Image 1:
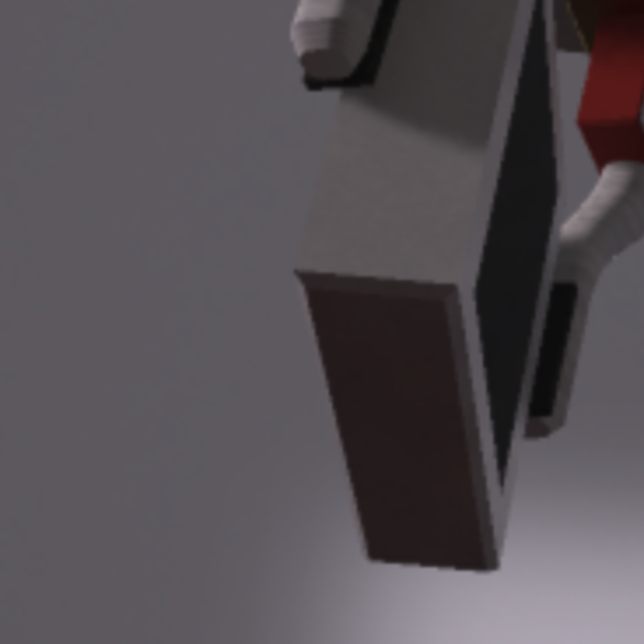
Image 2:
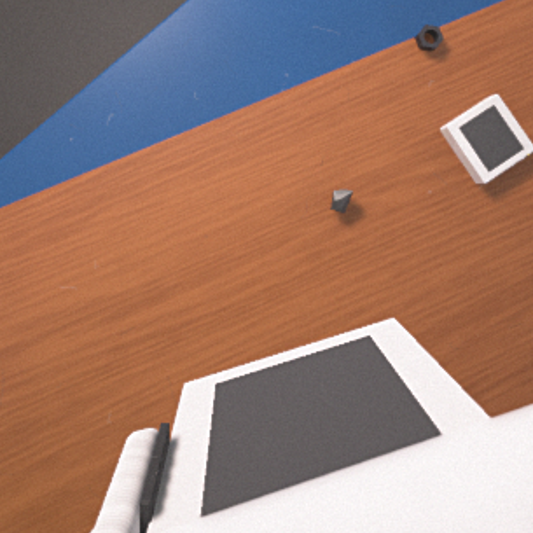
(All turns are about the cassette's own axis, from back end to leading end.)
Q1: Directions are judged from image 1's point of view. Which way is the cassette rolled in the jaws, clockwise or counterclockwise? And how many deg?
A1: 15.4° clockwise

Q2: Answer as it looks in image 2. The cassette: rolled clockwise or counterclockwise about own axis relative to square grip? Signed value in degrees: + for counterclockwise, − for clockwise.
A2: 15.4

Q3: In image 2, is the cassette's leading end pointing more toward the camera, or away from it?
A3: away

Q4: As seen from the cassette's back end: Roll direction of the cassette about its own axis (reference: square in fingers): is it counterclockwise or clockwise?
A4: counterclockwise
